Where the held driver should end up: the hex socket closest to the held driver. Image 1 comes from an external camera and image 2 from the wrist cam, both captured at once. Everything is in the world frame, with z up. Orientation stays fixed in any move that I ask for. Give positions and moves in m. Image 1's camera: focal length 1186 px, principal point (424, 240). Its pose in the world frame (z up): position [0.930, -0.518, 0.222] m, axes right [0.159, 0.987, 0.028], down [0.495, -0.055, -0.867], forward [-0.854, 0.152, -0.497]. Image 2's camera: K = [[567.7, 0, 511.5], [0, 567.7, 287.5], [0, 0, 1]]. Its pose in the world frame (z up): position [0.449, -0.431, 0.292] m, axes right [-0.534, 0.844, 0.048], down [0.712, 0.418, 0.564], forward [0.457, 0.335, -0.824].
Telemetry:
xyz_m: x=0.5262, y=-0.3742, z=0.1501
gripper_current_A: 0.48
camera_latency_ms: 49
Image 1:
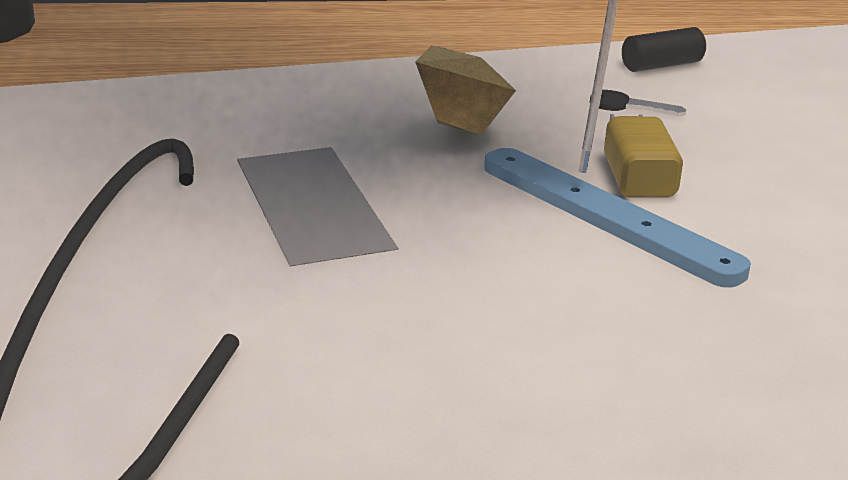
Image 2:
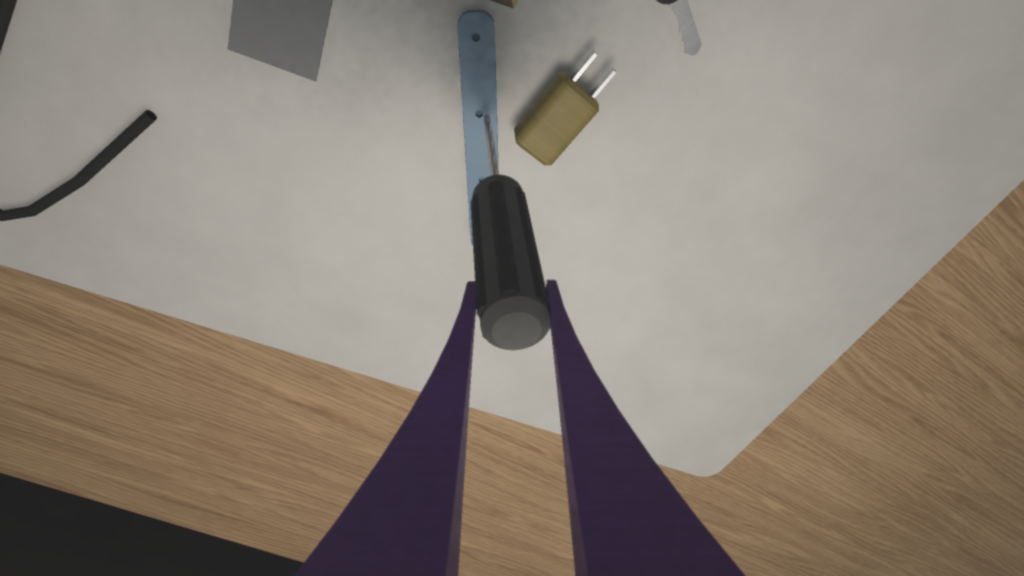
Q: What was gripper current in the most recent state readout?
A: 0.48 A
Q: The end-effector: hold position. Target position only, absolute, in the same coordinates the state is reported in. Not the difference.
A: x=0.5262, y=-0.3742, z=0.1501
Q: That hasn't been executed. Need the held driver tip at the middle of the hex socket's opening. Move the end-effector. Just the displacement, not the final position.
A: x=0.0022, y=-0.0030, z=-0.0070
